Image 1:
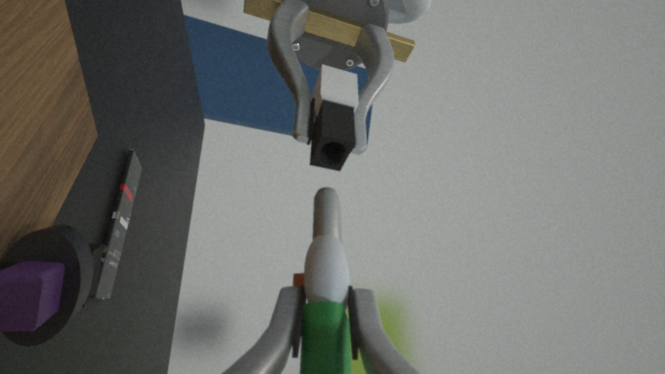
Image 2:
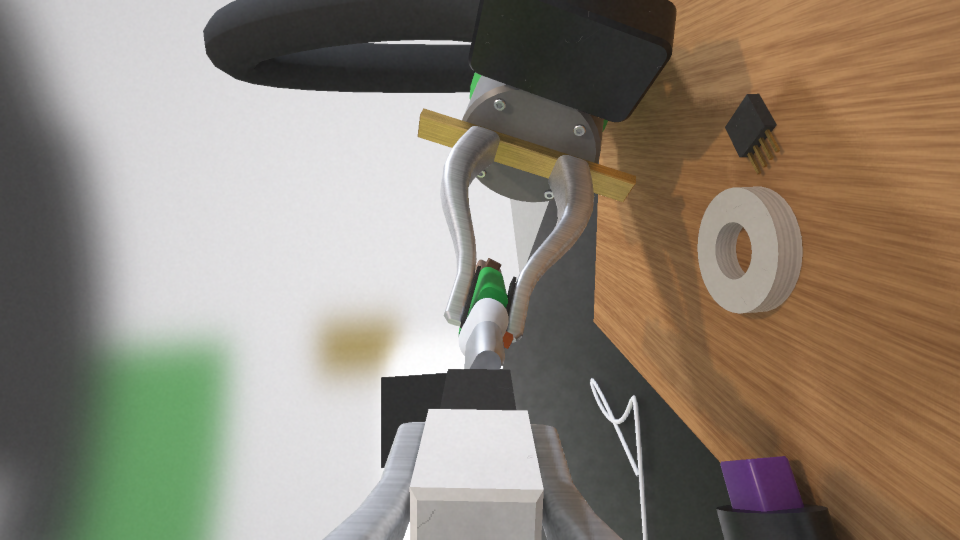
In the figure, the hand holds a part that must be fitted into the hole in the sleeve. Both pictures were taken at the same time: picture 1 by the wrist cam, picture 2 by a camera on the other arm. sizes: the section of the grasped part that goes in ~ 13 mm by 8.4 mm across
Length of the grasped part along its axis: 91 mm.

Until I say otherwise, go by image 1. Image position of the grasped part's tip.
[327, 196]

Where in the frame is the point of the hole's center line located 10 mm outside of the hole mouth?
[331, 175]

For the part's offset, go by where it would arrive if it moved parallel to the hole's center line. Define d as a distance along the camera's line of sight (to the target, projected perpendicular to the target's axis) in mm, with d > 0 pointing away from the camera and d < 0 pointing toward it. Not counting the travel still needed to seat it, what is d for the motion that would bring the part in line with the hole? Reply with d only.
1

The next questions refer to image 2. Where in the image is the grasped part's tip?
[484, 368]

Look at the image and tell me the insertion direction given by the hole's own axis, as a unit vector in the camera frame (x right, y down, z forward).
[-0.01, 0.17, -0.98]

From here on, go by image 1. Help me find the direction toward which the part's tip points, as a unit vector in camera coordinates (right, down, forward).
[-0.01, -0.79, 0.61]

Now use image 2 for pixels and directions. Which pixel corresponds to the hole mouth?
[478, 408]

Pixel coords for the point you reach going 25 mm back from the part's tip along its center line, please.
[483, 333]

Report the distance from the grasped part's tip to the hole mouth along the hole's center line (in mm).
20

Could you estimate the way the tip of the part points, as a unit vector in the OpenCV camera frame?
[0.00, 0.22, -0.98]

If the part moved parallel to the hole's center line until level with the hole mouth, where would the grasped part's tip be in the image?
[484, 405]

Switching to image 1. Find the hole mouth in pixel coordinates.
[331, 154]

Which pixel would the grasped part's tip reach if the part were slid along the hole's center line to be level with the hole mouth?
[328, 152]

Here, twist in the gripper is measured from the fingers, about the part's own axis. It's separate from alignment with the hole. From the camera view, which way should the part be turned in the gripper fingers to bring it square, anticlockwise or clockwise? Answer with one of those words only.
clockwise

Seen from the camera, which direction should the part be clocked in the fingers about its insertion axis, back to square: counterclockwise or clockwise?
clockwise

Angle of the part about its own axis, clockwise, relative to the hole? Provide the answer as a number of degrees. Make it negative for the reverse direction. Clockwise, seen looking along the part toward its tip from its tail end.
-26

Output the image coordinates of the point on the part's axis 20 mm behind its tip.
[327, 250]

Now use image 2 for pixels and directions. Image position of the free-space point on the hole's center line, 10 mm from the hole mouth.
[478, 387]

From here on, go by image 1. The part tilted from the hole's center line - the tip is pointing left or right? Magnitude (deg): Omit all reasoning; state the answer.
1 deg left

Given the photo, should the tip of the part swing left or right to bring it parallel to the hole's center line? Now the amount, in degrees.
1 deg right

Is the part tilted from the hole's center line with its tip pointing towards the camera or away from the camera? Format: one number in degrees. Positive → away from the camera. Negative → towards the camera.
2

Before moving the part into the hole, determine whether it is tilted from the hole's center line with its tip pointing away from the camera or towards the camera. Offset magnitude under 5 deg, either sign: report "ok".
ok

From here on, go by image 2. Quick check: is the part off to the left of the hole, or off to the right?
It's off to the right.

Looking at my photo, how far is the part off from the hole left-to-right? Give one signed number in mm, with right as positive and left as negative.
+1 mm
